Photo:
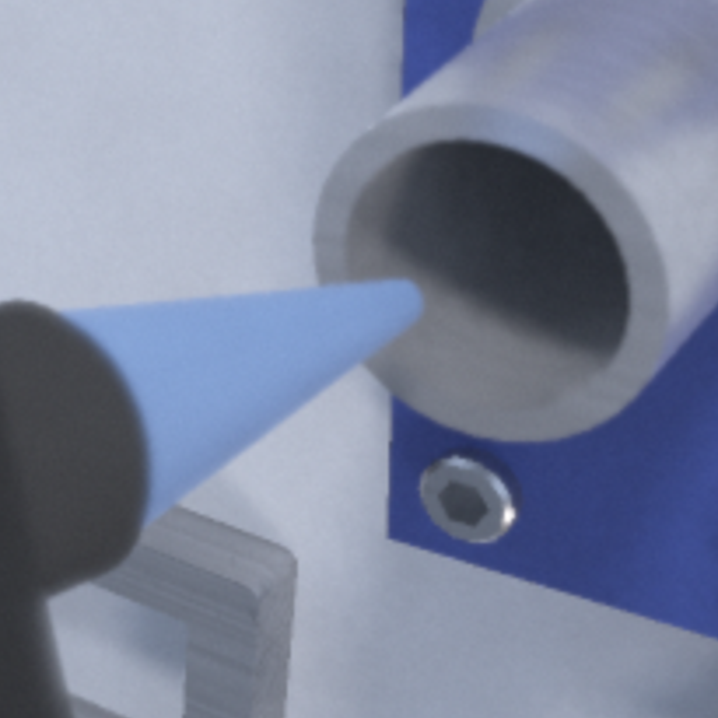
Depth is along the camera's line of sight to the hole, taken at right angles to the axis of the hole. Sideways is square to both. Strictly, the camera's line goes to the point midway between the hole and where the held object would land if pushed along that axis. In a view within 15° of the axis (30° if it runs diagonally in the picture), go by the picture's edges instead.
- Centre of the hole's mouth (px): (482, 277)
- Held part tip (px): (404, 301)
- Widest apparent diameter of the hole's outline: 303 px
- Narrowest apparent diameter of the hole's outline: 248 px
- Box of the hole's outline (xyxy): [345, 139, 630, 409]
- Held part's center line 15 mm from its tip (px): (143, 402)
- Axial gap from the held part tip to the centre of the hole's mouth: 3.9 mm
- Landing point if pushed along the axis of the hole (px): (446, 262)
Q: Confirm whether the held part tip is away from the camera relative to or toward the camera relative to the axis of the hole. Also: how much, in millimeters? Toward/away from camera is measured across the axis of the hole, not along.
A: Away, 0.7 mm
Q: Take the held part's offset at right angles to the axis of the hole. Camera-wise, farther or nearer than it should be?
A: Farther
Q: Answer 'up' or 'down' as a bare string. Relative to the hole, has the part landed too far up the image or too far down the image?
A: up
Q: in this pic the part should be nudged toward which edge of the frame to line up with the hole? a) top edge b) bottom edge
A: b
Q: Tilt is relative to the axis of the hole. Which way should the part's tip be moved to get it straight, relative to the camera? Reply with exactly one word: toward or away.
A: away
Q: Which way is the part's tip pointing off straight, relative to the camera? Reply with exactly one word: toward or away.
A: toward
